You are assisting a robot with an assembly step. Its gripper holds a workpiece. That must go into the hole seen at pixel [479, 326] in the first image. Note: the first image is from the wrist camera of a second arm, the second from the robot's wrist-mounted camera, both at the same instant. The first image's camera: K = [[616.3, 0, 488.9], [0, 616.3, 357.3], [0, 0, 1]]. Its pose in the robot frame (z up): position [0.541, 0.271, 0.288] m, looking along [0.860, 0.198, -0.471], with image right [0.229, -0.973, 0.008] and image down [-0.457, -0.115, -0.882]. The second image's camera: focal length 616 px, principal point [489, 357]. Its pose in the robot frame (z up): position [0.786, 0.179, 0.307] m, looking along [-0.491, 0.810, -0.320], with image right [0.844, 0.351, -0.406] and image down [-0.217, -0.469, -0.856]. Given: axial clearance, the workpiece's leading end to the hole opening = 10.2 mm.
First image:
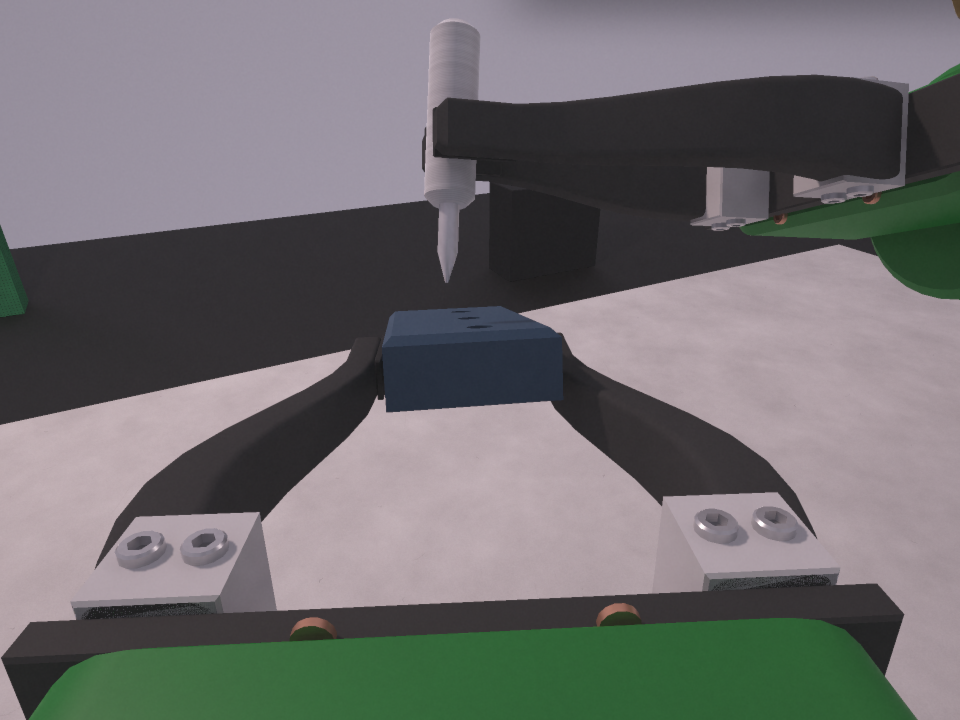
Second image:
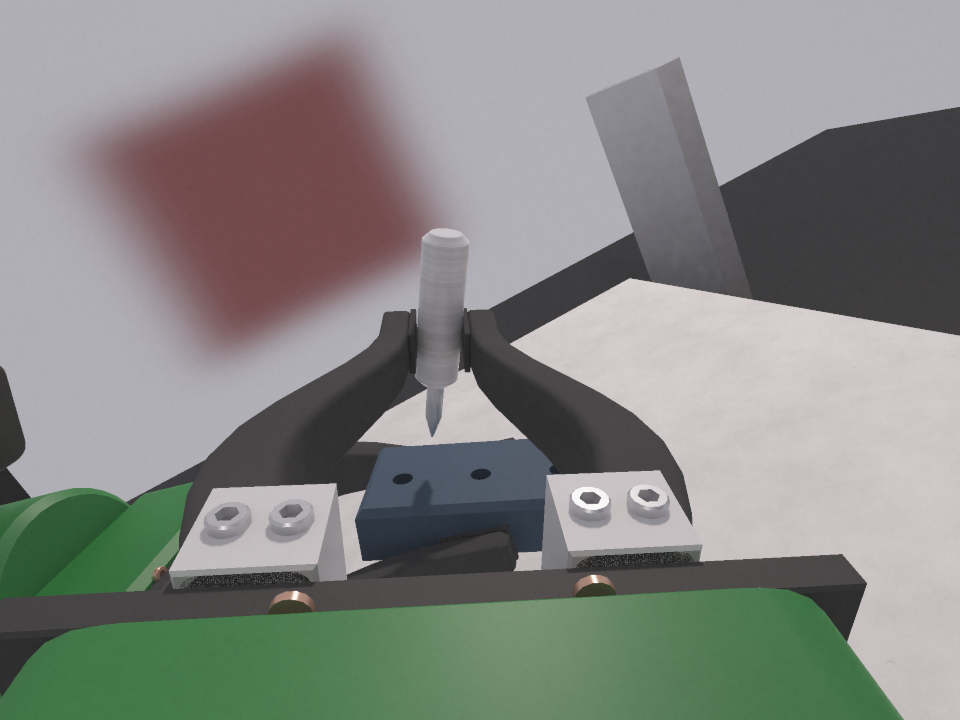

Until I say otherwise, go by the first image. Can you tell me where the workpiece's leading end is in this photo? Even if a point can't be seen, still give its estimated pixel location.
[446, 282]
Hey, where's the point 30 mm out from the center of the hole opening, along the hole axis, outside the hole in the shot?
[474, 192]
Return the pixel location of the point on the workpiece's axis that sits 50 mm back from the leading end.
[453, 79]
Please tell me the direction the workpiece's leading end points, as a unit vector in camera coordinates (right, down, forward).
[-0.03, 1.00, -0.04]
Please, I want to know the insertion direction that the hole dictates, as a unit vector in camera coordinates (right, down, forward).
[0.04, 0.99, 0.15]
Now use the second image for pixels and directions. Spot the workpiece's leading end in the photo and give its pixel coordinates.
[432, 436]
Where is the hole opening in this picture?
[402, 478]
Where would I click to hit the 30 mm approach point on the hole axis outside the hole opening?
[388, 386]
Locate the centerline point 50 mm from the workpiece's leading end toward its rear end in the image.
[443, 279]
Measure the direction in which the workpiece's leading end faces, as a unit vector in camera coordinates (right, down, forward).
[-0.10, 0.89, 0.45]
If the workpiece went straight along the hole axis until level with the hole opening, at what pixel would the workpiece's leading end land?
[435, 465]
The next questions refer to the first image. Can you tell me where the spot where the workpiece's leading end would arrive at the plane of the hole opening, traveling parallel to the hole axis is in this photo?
[448, 324]
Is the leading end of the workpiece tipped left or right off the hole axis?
Left
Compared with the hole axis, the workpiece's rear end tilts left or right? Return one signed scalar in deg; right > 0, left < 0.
+4.6
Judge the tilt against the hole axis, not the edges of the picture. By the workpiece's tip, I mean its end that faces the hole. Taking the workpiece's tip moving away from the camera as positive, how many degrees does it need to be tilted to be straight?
10.9°
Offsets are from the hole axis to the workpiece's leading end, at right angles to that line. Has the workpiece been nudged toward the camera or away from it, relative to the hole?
Away from it
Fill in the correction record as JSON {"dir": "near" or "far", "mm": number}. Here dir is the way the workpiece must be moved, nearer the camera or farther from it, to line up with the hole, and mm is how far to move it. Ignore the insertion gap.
{"dir": "near", "mm": 9}
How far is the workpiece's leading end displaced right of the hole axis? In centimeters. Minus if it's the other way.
-0.7
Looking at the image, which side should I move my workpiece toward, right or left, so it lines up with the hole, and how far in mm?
Right, 7 mm
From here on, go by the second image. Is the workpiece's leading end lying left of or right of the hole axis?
Right
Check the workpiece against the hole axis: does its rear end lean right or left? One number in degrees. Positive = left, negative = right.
-9.1
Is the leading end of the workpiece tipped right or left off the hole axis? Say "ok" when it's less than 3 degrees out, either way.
Left
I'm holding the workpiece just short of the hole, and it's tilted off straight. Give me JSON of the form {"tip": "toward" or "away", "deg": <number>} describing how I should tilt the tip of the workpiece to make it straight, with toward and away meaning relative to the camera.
{"tip": "toward", "deg": 7.6}
